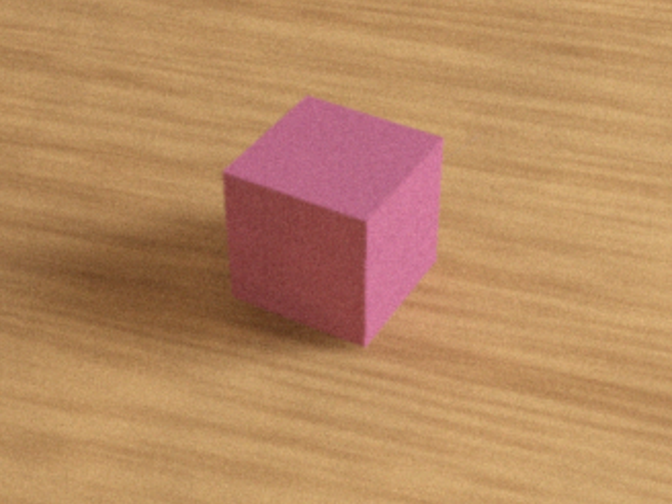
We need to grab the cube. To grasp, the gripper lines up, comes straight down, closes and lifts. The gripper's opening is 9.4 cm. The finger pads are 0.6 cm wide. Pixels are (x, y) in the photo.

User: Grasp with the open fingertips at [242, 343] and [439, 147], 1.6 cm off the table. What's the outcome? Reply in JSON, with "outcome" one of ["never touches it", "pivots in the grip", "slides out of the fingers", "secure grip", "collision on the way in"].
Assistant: {"outcome": "secure grip"}
